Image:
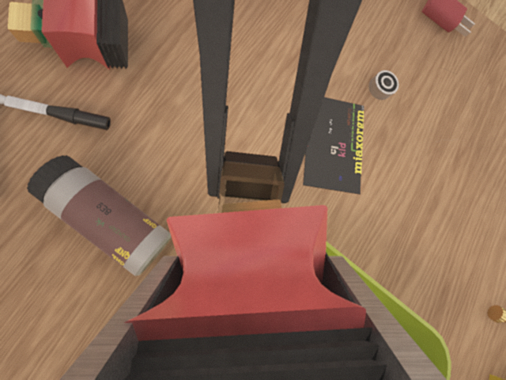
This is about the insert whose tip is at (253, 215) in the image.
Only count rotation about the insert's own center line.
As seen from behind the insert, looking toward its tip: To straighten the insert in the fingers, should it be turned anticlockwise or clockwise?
clockwise
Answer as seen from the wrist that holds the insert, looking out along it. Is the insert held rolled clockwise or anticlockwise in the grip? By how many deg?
anticlockwise, 5°
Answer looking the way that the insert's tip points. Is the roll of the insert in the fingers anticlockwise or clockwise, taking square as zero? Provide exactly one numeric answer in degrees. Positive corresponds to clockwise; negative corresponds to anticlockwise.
-5
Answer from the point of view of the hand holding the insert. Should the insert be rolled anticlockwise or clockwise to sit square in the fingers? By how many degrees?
clockwise, 5°
